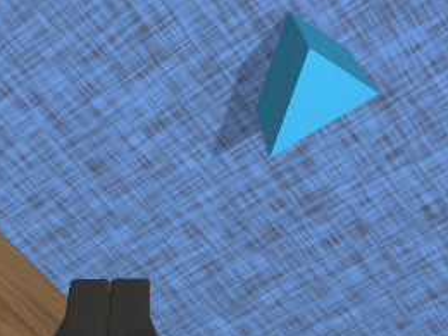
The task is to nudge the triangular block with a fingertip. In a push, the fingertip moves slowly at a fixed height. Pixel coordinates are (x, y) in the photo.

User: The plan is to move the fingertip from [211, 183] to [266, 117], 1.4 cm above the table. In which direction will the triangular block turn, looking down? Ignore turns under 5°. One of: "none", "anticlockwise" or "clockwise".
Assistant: none
